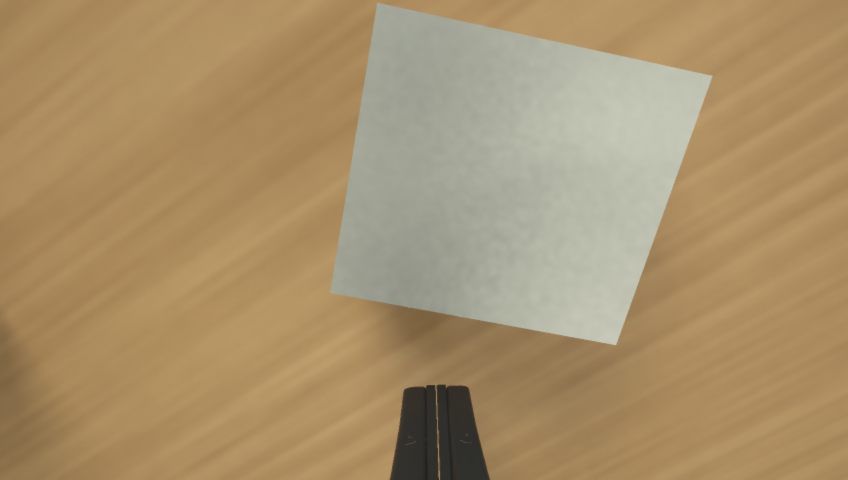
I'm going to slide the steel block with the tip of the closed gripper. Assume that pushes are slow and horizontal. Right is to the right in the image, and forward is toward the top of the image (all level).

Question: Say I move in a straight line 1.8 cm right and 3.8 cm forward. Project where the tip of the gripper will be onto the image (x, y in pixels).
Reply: (542, 205)

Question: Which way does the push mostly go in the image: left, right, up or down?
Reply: up

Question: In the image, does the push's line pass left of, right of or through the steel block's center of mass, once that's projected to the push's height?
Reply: Right of it

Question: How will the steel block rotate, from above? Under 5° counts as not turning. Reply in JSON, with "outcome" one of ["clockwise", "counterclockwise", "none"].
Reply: {"outcome": "counterclockwise"}
